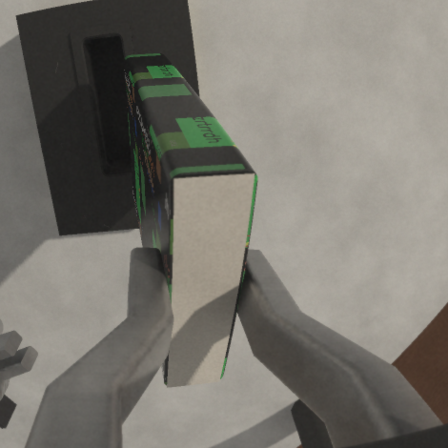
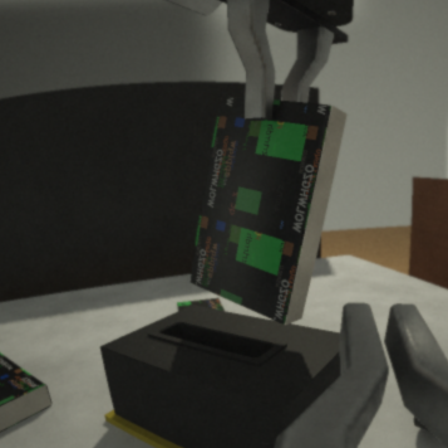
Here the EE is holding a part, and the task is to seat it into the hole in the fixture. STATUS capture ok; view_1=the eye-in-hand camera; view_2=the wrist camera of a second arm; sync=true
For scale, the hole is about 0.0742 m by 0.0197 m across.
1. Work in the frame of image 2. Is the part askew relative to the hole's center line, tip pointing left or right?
left
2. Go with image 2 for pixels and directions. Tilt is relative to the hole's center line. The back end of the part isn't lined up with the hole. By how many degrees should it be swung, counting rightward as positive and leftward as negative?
-12.3°
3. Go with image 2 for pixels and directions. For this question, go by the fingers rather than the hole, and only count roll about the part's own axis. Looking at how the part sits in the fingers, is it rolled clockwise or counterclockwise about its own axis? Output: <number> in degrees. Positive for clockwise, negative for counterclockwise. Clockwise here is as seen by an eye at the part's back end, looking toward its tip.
-6.0
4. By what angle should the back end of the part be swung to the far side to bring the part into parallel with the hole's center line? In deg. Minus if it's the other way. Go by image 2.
2.4
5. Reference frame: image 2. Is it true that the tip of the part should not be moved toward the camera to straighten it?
No
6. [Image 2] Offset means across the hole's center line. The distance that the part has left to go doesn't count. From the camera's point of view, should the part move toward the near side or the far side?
Toward the near side.
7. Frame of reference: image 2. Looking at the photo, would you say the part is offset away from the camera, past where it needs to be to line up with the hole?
Yes
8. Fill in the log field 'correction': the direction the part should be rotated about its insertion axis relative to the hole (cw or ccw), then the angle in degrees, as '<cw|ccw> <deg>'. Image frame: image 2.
ccw 3.9
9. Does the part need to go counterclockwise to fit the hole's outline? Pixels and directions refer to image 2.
Yes
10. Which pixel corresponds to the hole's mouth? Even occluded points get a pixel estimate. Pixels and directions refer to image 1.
x=111, y=106
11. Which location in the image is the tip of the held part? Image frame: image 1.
x=148, y=129
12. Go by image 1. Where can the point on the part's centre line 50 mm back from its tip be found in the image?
x=166, y=179
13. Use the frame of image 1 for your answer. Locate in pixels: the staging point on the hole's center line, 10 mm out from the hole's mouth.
x=110, y=109
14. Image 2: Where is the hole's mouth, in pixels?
x=212, y=337
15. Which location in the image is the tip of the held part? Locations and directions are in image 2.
x=242, y=299
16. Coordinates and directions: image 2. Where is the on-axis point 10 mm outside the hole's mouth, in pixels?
x=211, y=321
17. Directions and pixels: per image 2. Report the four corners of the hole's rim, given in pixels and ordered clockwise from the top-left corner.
x=157, y=331, x=178, y=321, x=275, y=344, x=256, y=357
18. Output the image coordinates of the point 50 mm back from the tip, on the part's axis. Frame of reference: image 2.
x=257, y=216
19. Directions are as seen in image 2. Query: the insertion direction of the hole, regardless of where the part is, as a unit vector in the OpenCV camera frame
[0.03, 0.95, 0.31]
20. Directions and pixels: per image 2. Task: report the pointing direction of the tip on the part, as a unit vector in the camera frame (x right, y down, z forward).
[-0.19, 0.93, 0.32]
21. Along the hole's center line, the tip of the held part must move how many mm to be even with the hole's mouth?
20.0 mm
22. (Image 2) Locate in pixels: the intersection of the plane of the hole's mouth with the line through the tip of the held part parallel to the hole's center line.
x=244, y=330
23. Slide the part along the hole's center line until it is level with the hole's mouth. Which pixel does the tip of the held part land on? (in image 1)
x=148, y=122
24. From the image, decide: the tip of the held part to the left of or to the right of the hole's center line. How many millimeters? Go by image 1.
right, 19.2 mm
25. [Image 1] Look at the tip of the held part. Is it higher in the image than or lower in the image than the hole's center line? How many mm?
lower, 7.3 mm
